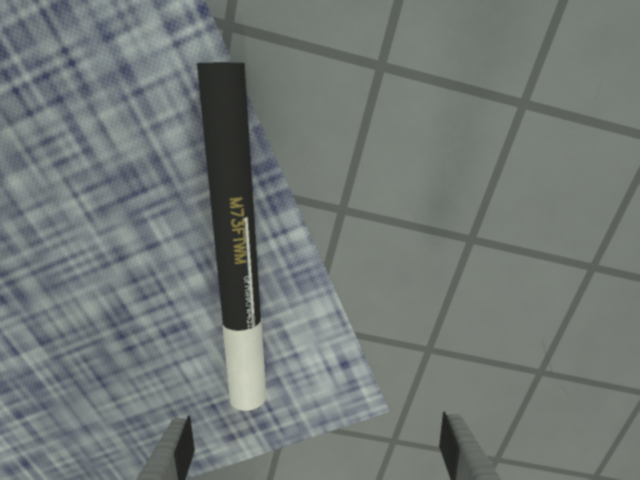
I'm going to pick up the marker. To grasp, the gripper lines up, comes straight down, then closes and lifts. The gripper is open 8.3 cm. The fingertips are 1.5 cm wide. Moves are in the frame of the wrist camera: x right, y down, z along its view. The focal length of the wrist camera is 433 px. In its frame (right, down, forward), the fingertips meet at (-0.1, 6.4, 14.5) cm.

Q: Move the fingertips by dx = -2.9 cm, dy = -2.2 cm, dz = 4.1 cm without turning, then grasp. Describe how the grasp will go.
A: It's held firmly, and lifts cleanly.
